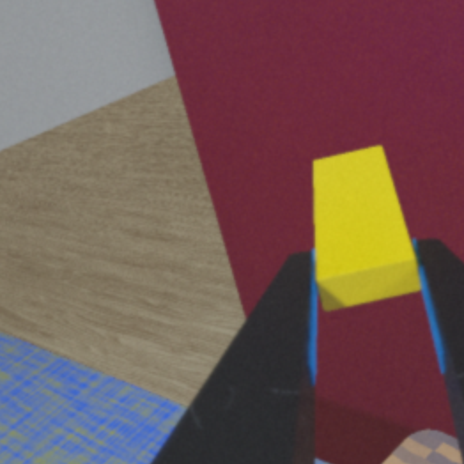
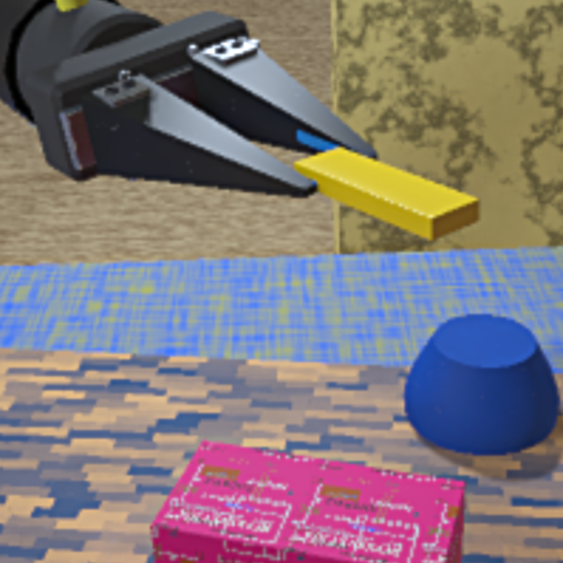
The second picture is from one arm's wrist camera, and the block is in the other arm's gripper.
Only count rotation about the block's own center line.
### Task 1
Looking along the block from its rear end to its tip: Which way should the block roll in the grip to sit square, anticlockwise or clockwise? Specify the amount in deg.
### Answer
Clockwise, 6°
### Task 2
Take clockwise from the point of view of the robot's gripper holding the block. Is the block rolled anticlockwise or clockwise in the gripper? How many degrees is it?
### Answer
Anticlockwise, 6°
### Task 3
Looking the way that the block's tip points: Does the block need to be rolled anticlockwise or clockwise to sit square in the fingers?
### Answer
Clockwise
